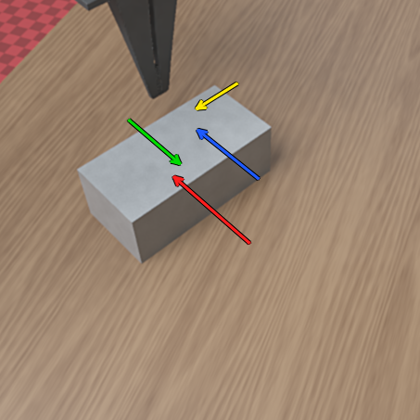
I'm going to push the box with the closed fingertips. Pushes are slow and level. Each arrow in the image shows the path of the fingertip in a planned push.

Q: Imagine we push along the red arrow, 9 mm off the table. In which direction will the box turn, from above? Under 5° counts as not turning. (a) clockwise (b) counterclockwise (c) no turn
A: c
